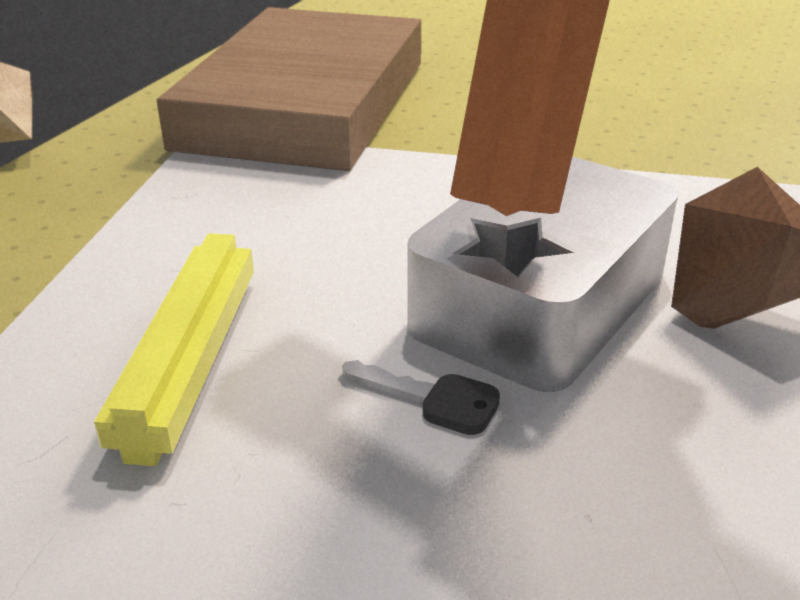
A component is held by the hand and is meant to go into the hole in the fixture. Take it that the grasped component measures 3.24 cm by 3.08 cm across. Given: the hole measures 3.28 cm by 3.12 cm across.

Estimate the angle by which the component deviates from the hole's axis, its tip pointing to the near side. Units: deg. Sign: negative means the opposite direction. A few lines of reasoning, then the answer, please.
If it were straight, the component would be seen about 62° from end-on
It's seen about 75° from end-on
Its upper end leans 75 - 62 = 13° to the far side, so its tip points to the near side
Answer: 13
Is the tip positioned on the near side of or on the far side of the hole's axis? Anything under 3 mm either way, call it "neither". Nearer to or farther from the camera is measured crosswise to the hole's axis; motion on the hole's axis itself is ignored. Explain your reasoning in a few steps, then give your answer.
Tip at [502, 201], hole at [510, 243]
Gap along the axis ≈ 13.0 mm
Pushed straight in, it lands at [500, 239]
Its miss has a component of 2.8 px to the far side
Scale that way ≈ 1.69 px/mm
Offset = 2.8 / 1.69 = 1.7 mm
Answer: neither
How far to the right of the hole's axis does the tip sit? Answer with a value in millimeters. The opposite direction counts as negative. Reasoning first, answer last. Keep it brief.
Tip at [502, 201], hole at [510, 243]
Gap along the axis ≈ 13.0 mm
Pushed straight in, it lands at [500, 239]
Its miss has a component of 11.1 px left
Scale that way ≈ 3.31 px/mm
Offset = 11.1 / 3.31 = 3.4 mm
Answer: -3.4
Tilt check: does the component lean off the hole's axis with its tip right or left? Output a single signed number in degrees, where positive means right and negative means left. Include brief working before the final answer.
Tip at [502, 201]
50 mm back along its center line: [539, 29]
If it were straight, that would be at [513, 35]
The difference has a component of 25.3 px right
At about 3.72 px/mm, that's 25.3 / 3.72 = 6.8 mm
Its upper end leans asin(6.8 / 50) = 8° that way, so its tip points left
Answer: -8
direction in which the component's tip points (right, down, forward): [-0.16, 0.91, 0.38]
